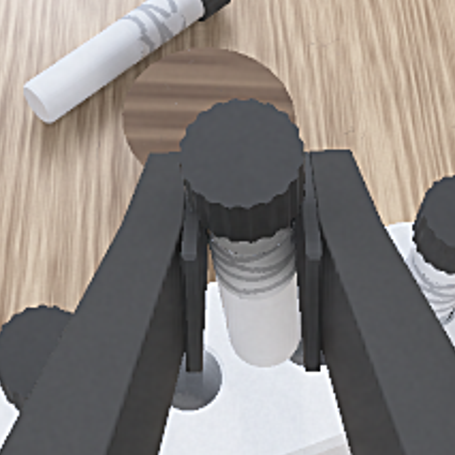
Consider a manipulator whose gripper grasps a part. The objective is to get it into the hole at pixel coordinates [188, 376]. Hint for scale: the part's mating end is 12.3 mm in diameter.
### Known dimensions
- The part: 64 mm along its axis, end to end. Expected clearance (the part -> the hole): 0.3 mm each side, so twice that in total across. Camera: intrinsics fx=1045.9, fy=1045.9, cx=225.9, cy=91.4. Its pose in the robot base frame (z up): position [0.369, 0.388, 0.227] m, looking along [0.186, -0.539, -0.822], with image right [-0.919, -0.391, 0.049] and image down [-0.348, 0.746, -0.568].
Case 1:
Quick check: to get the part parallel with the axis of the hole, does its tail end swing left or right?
Right

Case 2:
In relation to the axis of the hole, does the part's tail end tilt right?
No

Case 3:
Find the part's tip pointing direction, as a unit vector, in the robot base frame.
[-0.10, -0.08, -0.99]

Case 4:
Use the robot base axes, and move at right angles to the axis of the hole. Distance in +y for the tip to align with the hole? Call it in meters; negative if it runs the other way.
+0.0043

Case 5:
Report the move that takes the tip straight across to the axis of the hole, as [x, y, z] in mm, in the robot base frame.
[12.0, 4.3, 0.0]

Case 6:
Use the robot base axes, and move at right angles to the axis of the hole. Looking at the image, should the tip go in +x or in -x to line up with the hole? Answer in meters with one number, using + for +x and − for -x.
+0.0120
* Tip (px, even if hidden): [264, 334]
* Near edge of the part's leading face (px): [261, 365]
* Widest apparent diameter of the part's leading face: 64 px
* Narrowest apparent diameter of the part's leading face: 61 px
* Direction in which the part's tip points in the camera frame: [0.08, 0.54, 0.84]
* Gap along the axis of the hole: 0.0235 m
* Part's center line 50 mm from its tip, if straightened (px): [294, 192]
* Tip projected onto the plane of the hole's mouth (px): [255, 381]
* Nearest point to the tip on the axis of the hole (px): [191, 329]
